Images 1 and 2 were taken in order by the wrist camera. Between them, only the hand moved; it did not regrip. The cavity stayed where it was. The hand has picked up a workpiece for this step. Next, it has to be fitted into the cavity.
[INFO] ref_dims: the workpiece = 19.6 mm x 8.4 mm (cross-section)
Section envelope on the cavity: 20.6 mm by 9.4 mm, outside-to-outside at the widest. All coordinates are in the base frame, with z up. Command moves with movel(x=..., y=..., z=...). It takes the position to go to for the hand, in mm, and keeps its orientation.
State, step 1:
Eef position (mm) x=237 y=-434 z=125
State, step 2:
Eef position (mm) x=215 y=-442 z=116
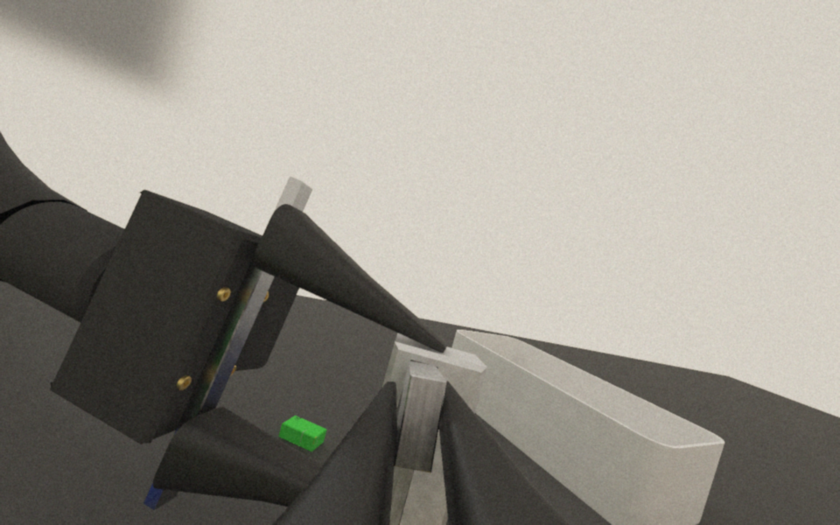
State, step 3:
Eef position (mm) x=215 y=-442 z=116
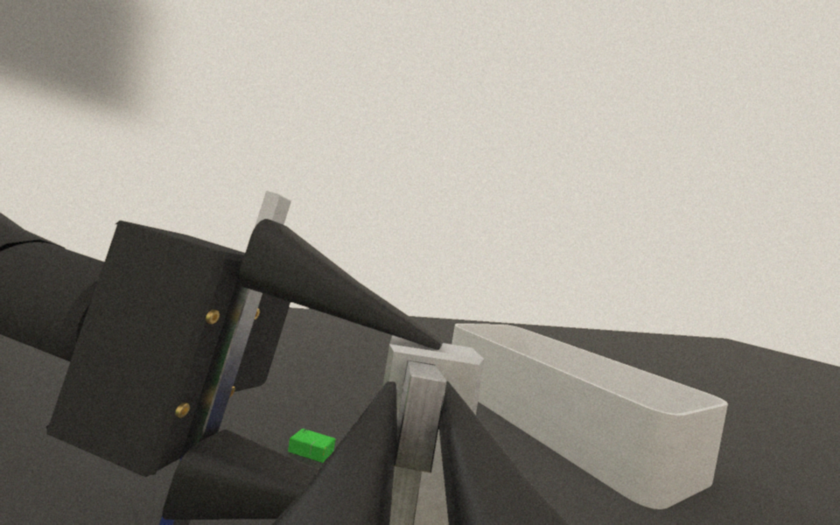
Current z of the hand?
116 mm
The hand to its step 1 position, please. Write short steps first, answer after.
Now at x=215 y=-442 z=116
Move by x=22 y=8 z=9
x: 215 + 22 = 237
y: -442 + 8 = -434
z: 116 + 9 = 125
Answer: movel(x=237, y=-434, z=125)
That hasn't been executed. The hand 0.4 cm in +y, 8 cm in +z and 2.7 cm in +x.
movel(x=242, y=-438, z=196)
